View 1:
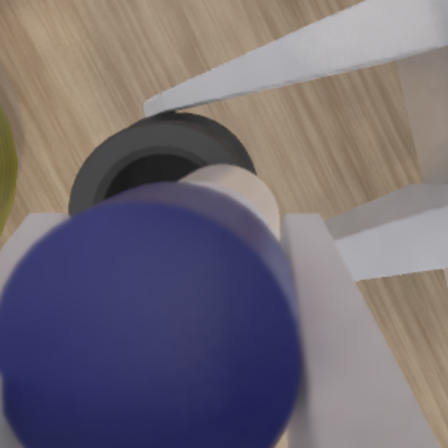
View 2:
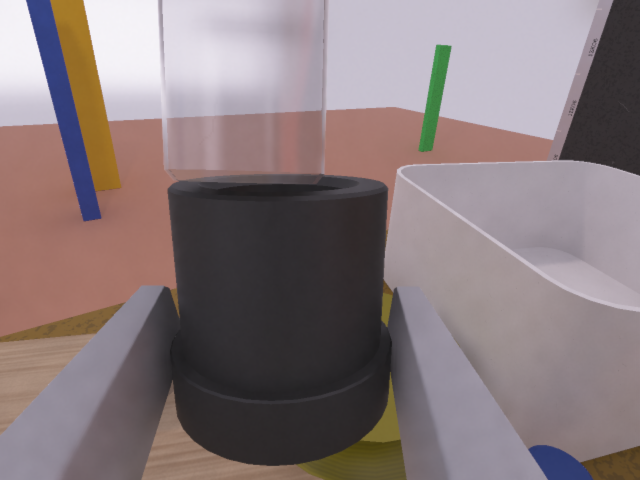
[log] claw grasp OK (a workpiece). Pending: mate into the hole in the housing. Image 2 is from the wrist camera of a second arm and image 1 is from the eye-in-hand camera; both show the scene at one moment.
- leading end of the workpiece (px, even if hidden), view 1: [223, 220]
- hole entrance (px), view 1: [162, 215]
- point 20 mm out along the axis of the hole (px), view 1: [138, 249]
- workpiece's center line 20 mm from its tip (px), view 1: [201, 257]
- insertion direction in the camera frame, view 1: [-0.03, -0.05, 1.00]
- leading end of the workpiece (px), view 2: [247, 181]
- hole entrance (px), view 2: [280, 182]
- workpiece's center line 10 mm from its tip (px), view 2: [246, 78]
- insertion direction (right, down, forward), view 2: [-0.01, 0.97, 0.25]
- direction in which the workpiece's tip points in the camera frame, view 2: [-0.03, 0.99, 0.16]
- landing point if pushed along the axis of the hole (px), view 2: [247, 190]
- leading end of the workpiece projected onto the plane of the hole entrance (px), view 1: [223, 219]
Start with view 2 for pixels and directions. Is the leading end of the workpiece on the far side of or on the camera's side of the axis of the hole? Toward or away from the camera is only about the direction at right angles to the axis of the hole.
camera's side
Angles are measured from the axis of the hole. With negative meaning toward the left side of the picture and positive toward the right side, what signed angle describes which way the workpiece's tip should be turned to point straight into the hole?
+2°
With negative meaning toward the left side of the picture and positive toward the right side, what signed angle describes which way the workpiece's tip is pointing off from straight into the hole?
-2°
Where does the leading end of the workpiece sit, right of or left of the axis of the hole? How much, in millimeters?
3.7 mm left
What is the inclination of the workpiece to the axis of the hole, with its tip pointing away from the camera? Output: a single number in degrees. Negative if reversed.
-5
